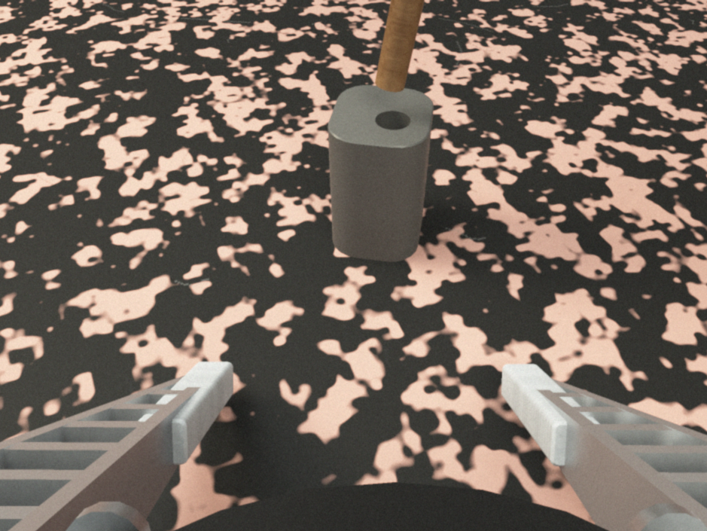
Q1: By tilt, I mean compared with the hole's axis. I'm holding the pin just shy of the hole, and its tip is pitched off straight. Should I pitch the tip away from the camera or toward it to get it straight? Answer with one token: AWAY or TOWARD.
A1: AWAY
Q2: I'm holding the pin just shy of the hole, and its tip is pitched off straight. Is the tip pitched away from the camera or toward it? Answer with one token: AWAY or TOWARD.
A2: TOWARD
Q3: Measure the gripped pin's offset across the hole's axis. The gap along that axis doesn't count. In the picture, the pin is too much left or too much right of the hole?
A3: Too much left
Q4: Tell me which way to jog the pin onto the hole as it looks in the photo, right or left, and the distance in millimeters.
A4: Right, 1.3 millimeters
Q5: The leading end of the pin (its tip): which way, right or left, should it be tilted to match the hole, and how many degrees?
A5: Right, 9°
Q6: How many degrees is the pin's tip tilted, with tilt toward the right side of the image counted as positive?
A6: -9°
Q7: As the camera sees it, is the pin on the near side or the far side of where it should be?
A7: the far side
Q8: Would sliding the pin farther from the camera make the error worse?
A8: Yes
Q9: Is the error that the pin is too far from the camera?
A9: Yes
